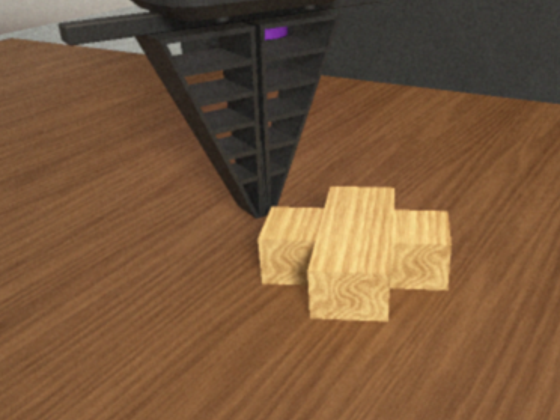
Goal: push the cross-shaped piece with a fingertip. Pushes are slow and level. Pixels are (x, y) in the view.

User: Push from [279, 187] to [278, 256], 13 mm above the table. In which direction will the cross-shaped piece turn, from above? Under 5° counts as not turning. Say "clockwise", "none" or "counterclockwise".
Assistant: counterclockwise
